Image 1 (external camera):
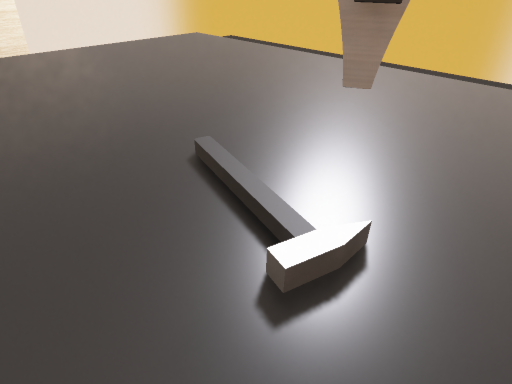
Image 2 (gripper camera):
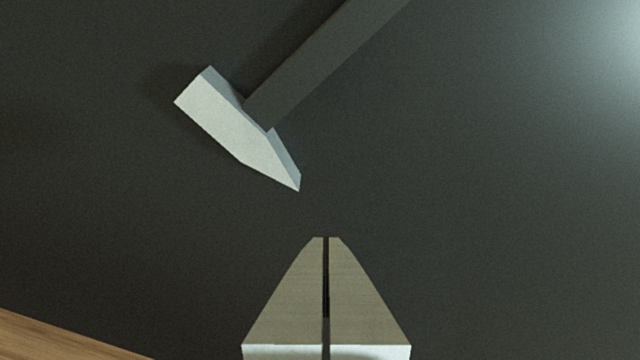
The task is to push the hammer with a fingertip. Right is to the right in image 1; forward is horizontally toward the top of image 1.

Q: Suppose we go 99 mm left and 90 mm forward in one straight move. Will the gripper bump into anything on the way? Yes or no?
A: No
